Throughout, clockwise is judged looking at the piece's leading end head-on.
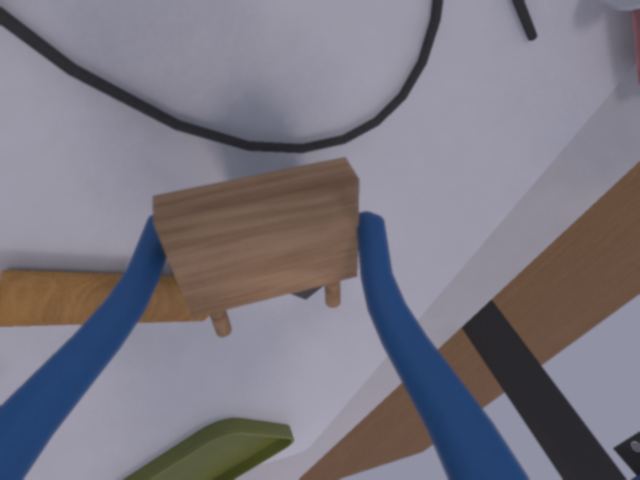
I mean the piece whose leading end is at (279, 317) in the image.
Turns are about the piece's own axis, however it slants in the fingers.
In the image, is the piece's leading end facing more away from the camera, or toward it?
Away
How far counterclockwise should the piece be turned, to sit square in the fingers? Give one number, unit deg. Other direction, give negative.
16
